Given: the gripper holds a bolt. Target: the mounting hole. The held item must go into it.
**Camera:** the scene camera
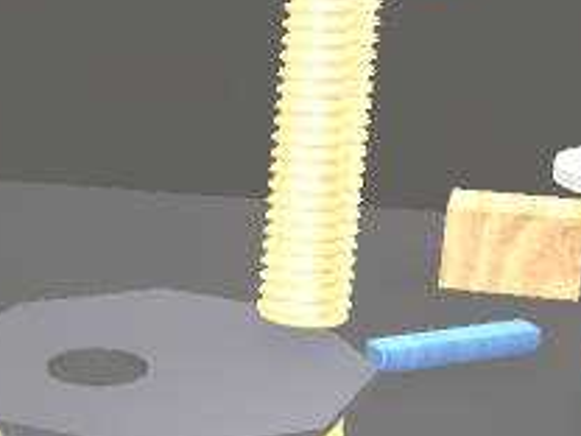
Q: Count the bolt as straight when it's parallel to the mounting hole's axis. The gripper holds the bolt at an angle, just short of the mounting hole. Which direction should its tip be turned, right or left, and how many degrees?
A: Right, 2 degrees
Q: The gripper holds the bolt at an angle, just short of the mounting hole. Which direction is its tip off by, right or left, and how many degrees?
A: Left, 2 degrees
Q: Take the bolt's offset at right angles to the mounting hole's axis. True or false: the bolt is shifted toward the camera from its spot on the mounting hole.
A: False
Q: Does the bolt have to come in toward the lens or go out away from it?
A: in
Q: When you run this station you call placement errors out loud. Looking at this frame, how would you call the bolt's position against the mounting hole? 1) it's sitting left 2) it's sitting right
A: 2
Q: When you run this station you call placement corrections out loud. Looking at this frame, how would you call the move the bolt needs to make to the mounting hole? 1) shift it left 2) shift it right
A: 1
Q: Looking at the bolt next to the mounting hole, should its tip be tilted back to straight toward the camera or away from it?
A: Its tip should be tilted back away from the camera.
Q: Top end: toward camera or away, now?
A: away
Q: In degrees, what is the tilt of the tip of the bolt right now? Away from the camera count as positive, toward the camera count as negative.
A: -4°
